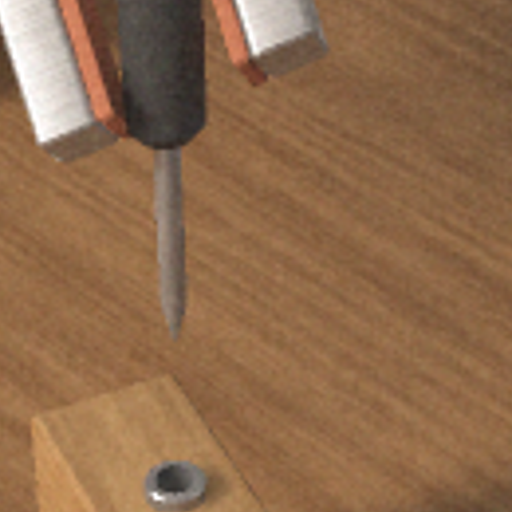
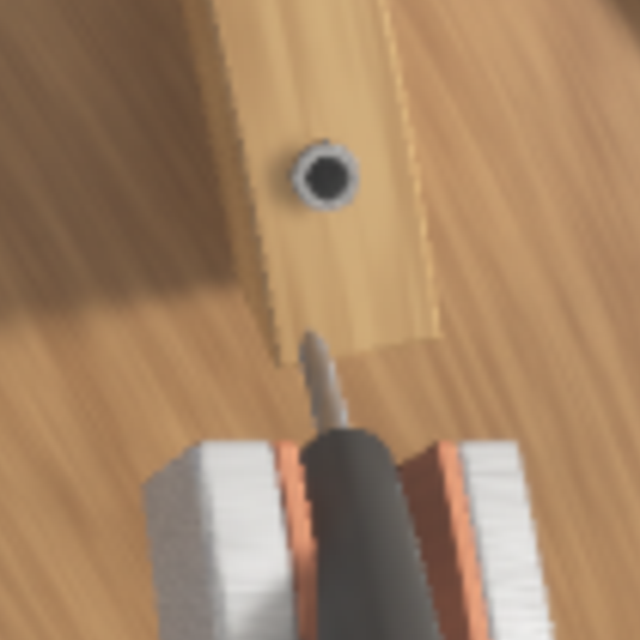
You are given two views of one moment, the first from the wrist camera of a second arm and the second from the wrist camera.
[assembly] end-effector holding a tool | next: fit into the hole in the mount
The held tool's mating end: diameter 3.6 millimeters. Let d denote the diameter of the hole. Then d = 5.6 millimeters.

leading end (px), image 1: (175, 339)
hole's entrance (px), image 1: (175, 479)
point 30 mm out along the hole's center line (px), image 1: (170, 303)
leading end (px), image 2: (307, 329)
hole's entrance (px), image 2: (327, 178)
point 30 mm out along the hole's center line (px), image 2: (378, 232)
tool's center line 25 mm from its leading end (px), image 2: (335, 442)
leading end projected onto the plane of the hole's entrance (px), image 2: (294, 304)
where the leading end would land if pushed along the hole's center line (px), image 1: (177, 400)

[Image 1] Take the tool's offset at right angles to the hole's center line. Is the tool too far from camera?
Yes

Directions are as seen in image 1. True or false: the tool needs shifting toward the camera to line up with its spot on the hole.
True

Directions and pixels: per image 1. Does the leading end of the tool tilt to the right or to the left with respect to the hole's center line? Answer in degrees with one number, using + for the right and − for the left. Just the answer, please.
1

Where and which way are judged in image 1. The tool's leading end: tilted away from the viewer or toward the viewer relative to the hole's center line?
toward

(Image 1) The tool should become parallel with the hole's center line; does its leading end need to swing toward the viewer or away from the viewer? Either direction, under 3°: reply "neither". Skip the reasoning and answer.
away

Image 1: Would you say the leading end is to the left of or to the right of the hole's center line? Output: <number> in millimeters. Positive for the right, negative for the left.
0.6

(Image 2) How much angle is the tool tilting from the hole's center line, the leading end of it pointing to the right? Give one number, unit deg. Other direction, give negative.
0
